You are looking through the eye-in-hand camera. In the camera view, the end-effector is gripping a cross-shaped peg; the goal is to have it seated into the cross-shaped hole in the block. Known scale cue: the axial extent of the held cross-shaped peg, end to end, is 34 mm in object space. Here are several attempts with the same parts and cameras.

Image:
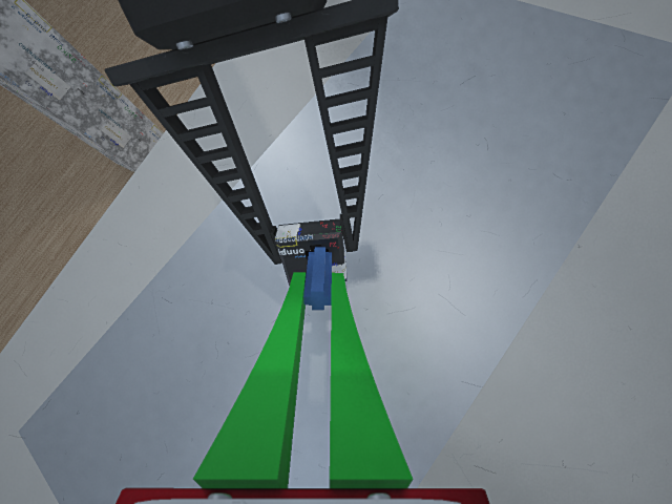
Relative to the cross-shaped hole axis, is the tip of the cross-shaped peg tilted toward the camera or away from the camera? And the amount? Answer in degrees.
0.0°
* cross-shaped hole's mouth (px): [317, 254]
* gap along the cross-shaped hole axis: 1.2 mm

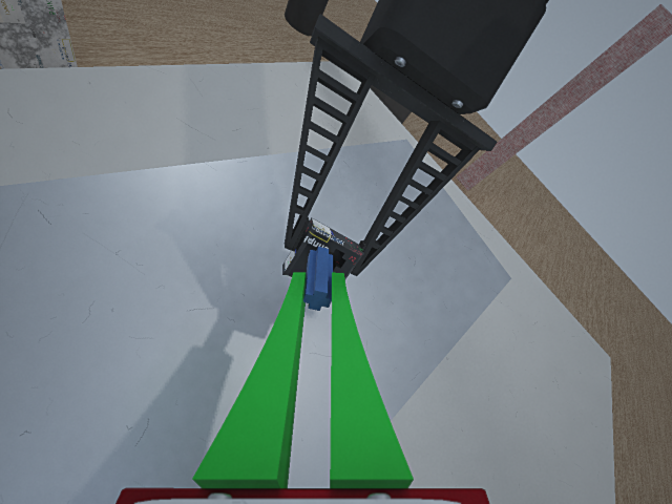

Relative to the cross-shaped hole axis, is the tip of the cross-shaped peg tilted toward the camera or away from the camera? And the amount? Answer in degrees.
9.7° toward
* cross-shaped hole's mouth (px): [334, 259]
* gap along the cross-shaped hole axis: 7.9 mm

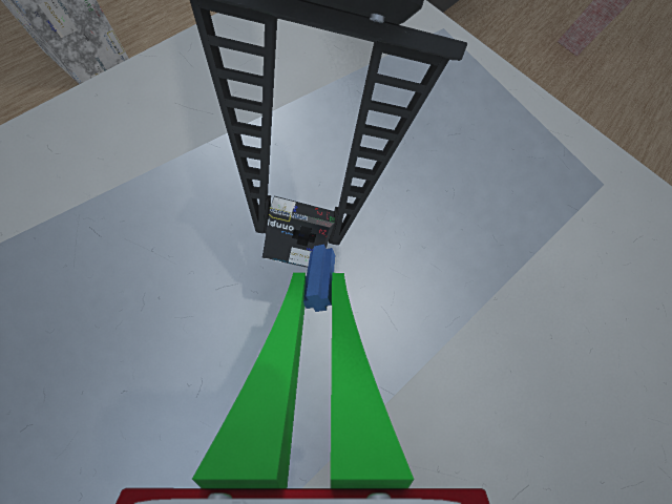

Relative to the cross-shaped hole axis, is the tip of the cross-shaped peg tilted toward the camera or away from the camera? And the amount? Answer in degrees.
7.0° toward
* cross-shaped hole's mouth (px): [304, 236]
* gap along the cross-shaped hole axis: 11.4 mm

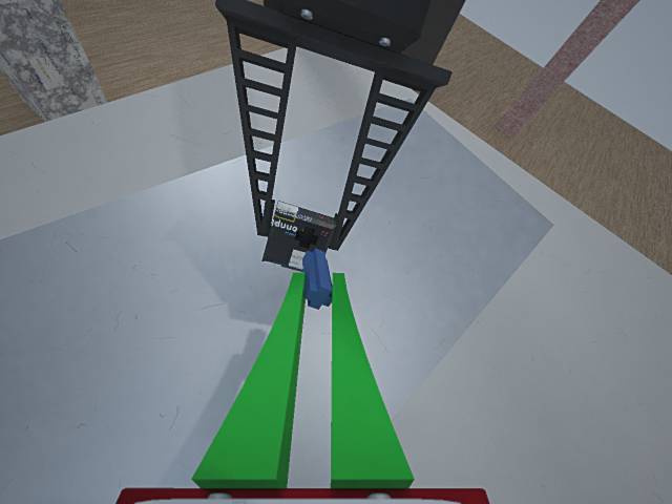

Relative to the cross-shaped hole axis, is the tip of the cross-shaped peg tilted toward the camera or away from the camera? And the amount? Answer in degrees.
5.7° toward
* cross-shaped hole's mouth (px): [306, 237]
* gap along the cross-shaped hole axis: 14.5 mm

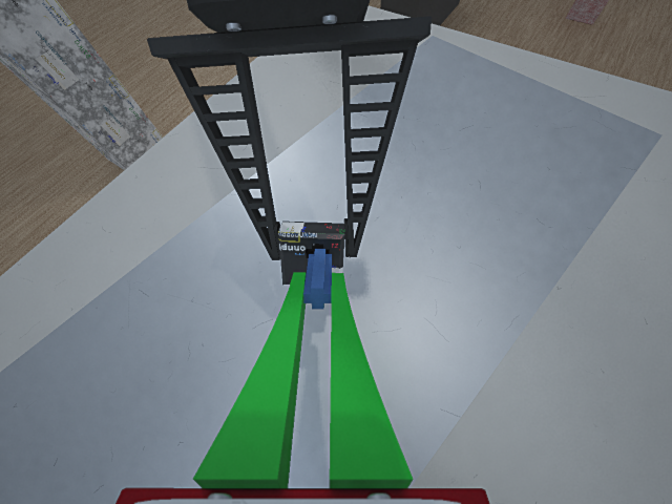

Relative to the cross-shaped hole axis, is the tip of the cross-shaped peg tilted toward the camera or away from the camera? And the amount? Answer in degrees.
1.1° toward
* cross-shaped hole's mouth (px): [317, 254]
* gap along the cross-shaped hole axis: 1.4 mm

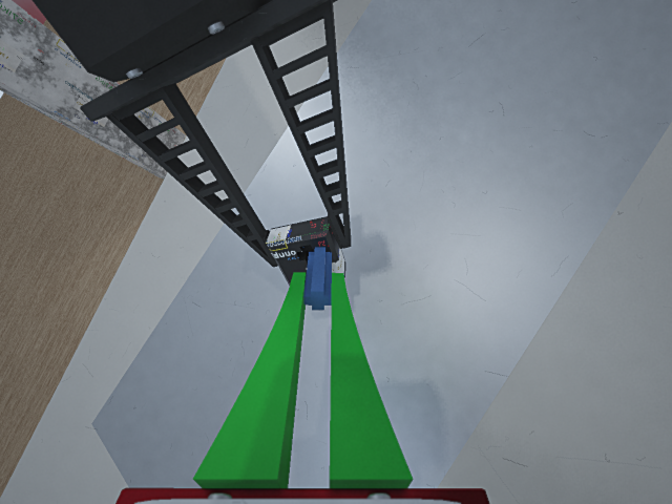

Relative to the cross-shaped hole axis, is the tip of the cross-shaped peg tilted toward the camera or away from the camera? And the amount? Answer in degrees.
3.1° away
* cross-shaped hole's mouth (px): [309, 254]
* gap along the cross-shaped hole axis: 0.6 mm

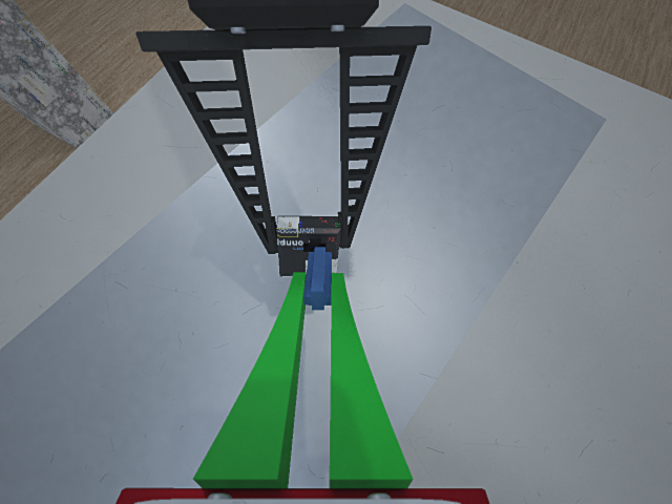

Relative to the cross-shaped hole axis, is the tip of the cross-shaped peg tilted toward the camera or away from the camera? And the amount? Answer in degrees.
0.4° away
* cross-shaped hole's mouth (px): [314, 247]
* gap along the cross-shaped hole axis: 10.4 mm

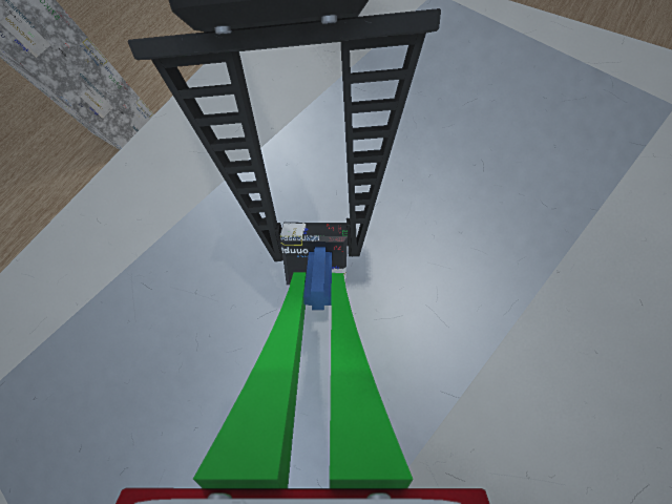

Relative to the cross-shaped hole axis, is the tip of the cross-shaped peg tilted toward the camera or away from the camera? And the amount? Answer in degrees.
0.0°
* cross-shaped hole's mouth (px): [320, 256]
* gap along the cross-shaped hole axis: 0.2 mm
